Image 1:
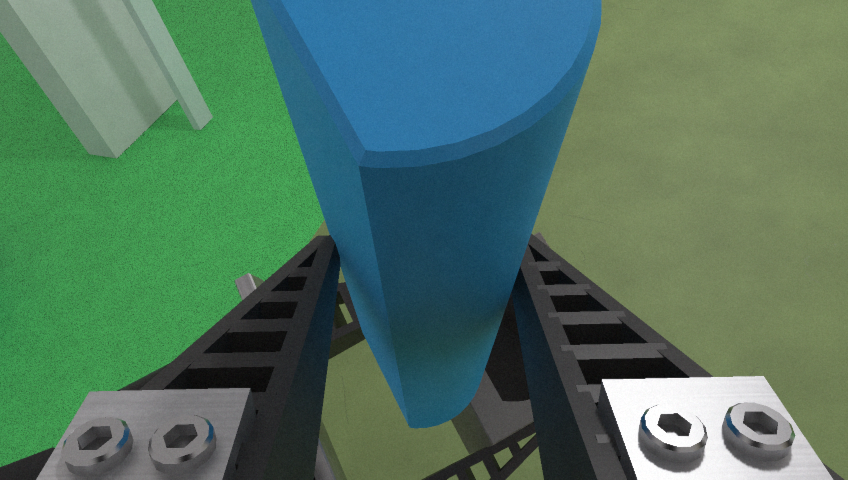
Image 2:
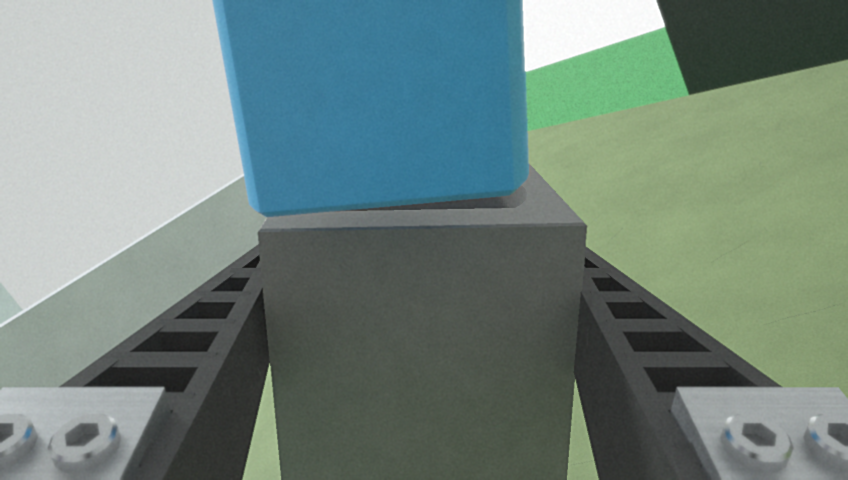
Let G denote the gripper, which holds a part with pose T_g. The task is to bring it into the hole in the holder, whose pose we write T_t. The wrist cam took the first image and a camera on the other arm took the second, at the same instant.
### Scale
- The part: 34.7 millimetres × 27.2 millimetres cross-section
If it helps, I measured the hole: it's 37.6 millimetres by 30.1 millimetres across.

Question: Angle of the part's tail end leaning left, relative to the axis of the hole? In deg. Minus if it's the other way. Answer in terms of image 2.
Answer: 5
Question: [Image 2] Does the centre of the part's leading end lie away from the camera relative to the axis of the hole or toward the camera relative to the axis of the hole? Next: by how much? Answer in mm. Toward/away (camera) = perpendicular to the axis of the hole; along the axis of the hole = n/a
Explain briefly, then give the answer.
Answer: Image 2: tip at [389, 186], hole at [416, 191]
Image 1: tip at [418, 362], hole at [509, 334]
Let g be the gap along the axis, d the offset away from image 2's camera, and s the offset to the right in image 2
s ≈ -3.9 mm
In image 2 it looks 0.6 mm out along the axis: 0.97 g + 0.25 d = 0.6
In image 1 it looks -20.7 mm out along the axis: 0.26 g + 0.88 d - 0.4 s = -20.7
Solving: g = 7.7 mm, d = -27.6 mm
So: 27.6 mm toward
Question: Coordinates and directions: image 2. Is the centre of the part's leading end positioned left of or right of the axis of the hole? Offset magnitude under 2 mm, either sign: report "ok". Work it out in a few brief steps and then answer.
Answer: Tip at [389, 186], hole at [416, 191]
Gap along the axis ≈ 8.0 mm
Pushed straight in, it lands at [391, 245]
Its miss has a component of 25.8 px left
Scale that way ≈ 6.64 px/mm
Offset = 25.8 / 6.64 = 3.9 mm
So: left
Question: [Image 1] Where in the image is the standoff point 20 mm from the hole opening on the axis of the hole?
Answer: [521, 318]
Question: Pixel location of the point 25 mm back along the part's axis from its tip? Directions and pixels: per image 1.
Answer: [416, 337]
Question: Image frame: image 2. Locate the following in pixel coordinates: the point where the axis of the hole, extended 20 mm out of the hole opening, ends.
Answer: [415, 70]
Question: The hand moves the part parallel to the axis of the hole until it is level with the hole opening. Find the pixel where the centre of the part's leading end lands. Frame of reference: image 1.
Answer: [417, 367]
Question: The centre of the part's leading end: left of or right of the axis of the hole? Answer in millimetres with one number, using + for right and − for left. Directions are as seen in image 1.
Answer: -26.4
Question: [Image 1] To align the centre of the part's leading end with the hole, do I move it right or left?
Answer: right
